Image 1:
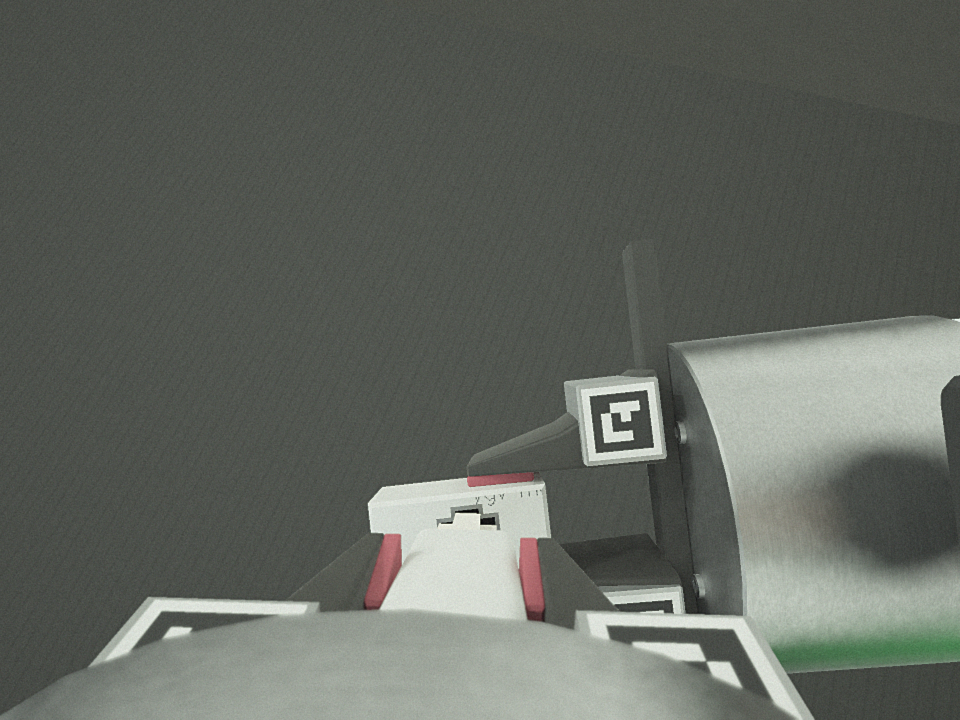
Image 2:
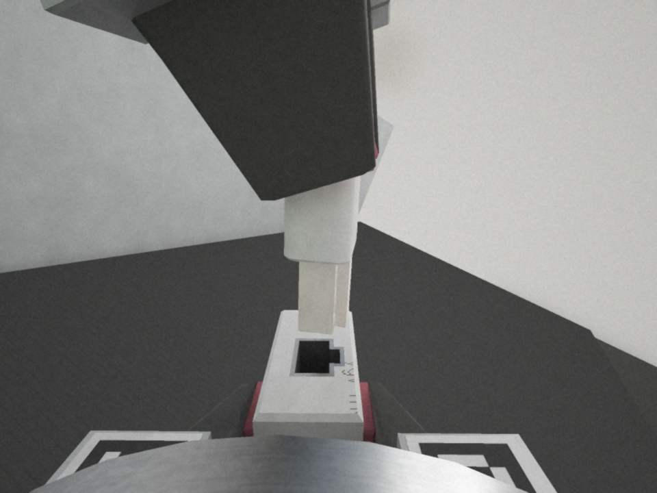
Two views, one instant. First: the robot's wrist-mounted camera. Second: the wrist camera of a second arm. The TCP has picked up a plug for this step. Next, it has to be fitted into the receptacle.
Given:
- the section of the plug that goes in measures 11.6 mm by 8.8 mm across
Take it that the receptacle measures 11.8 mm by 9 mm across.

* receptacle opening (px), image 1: (469, 535)
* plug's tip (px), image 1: (467, 540)
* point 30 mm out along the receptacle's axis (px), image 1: (464, 587)
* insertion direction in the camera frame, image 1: [0.01, 0.02, 1.00]
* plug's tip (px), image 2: (320, 318)
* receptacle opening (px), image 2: (313, 356)
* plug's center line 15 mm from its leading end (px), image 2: (322, 248)
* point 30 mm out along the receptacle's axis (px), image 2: (312, 216)
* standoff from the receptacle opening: 0.87 cm
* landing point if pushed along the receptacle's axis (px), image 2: (320, 356)
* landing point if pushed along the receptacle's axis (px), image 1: (468, 528)

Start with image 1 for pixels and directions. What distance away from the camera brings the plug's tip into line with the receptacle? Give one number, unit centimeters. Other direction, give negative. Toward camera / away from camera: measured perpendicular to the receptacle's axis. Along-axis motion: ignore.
0.14

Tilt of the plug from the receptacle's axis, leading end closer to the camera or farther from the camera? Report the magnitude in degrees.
2° farther

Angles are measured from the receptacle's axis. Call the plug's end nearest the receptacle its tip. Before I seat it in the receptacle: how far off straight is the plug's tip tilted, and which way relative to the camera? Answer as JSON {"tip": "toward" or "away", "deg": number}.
{"tip": "away", "deg": 2}

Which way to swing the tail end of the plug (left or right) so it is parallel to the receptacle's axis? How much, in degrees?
1° right

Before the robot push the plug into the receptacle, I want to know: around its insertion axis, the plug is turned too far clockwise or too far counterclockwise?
Too far clockwise

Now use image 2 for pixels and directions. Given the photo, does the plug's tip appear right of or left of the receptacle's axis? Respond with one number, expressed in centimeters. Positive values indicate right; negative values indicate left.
0.14

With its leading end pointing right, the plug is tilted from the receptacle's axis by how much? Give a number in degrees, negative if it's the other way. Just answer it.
-2

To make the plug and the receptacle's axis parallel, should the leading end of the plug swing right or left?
right
